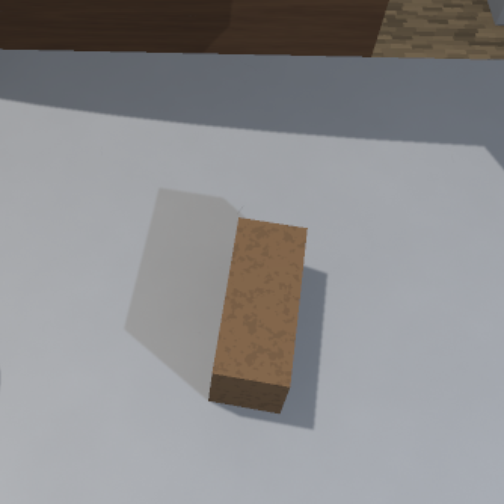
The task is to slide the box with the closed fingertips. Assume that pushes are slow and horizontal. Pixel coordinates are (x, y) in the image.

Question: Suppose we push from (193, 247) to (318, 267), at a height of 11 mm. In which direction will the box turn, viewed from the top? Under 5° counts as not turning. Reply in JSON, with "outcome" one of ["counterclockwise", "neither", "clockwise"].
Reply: {"outcome": "clockwise"}
